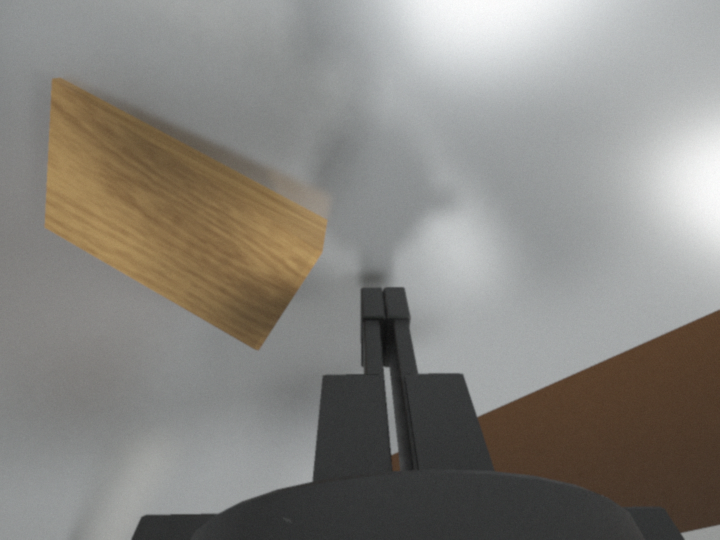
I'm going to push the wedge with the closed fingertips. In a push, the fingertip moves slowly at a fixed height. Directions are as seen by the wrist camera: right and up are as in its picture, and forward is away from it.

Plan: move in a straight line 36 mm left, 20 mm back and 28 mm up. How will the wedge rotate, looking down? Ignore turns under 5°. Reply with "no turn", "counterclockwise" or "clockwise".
counterclockwise

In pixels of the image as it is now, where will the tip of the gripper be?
(269, 232)

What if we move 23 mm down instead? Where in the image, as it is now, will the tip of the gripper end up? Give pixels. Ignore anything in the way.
(381, 375)

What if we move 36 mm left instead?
(284, 313)
